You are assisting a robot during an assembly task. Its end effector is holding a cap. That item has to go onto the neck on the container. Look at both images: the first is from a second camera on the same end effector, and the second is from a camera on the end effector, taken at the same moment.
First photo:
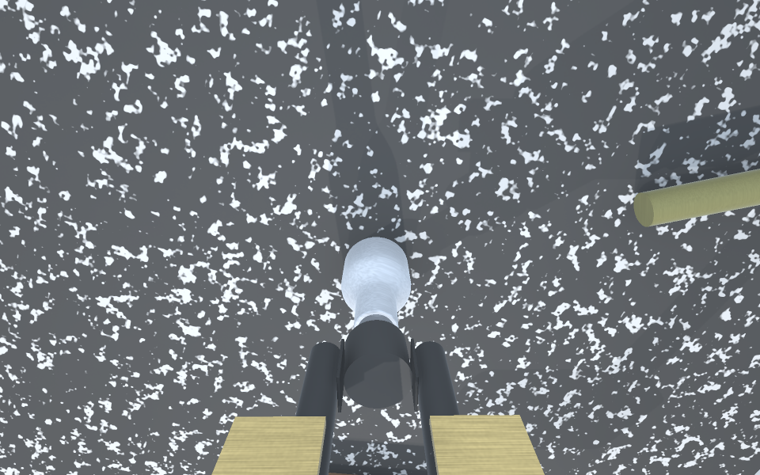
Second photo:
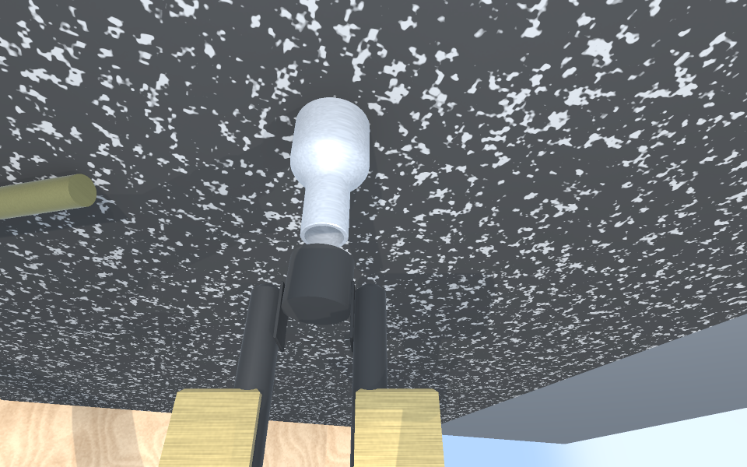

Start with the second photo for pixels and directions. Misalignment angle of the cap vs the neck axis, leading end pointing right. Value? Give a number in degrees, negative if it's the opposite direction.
3
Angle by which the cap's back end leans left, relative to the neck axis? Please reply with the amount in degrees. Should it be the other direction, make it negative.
3
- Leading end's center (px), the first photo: (375, 345)
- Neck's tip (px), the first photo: (376, 330)
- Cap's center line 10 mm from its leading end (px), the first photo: (377, 368)
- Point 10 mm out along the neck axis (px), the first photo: (376, 350)
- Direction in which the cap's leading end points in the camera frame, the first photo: [-0.06, -0.36, 0.93]
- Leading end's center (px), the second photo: (322, 260)
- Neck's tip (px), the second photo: (324, 237)
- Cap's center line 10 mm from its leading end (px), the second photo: (318, 293)
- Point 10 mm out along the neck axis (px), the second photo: (321, 267)
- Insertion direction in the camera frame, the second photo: [0.00, -0.82, 0.57]
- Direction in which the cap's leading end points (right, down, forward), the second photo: [0.05, -0.83, 0.56]
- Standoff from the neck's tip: 7.7 mm
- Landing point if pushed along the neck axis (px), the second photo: (324, 236)
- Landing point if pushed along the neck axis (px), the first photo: (375, 330)
